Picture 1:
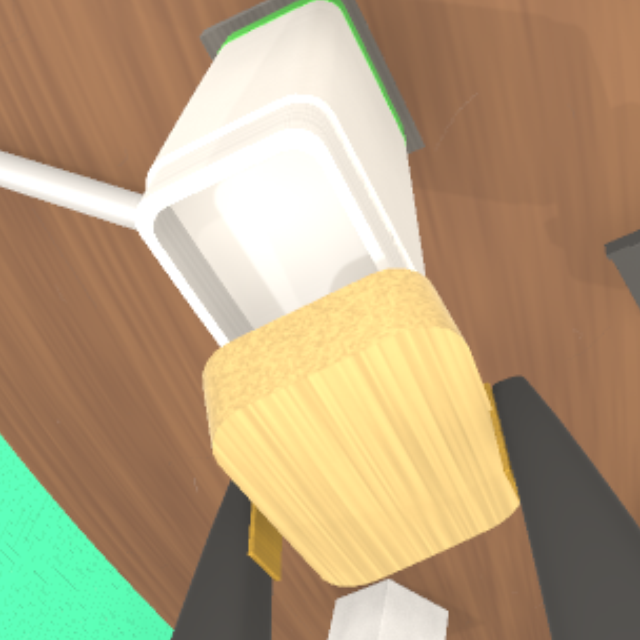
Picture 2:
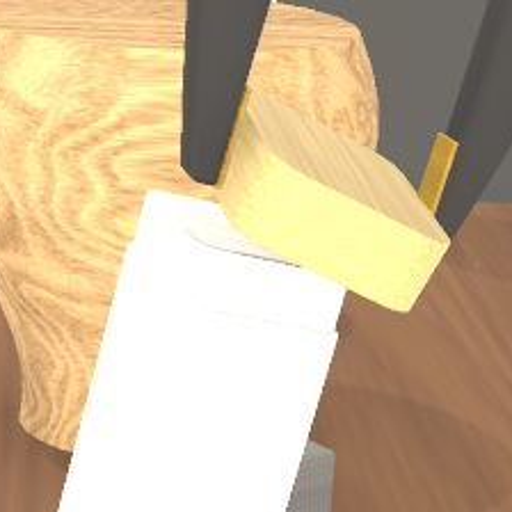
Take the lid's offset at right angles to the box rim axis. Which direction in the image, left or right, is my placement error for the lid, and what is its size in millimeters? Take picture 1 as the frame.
Right, 12.8 mm
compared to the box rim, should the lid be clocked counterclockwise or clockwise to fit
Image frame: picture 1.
counterclockwise
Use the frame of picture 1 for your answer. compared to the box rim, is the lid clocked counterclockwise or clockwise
clockwise
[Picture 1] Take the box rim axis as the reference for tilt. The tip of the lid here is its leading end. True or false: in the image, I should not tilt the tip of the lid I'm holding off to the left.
True
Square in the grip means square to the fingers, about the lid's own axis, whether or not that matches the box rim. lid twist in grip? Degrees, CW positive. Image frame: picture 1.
+4.8°
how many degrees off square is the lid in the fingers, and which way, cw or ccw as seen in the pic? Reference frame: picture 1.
4.8° cw
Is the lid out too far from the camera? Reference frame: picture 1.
Yes
